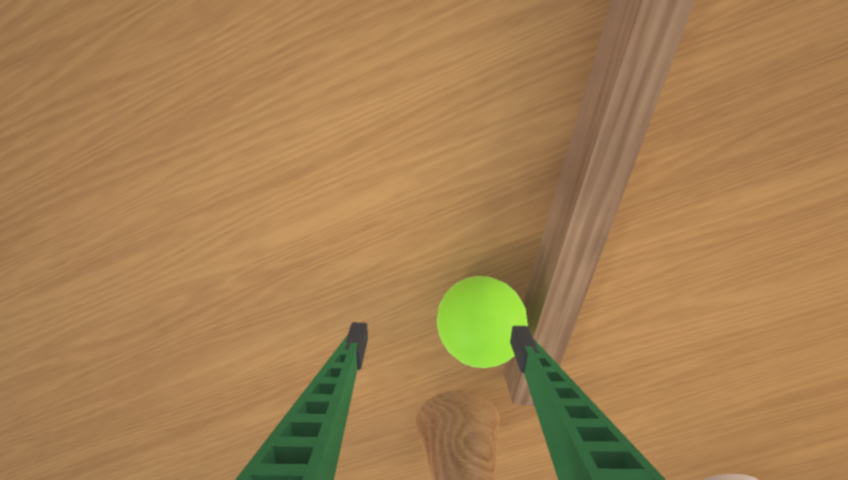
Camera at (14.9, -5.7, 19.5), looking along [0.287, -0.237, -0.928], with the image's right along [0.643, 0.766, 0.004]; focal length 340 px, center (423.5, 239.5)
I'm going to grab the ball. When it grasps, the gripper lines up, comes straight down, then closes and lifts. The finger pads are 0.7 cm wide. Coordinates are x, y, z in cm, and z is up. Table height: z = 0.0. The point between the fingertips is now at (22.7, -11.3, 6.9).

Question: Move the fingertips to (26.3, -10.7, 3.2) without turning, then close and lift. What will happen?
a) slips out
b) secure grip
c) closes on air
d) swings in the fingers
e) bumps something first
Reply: b
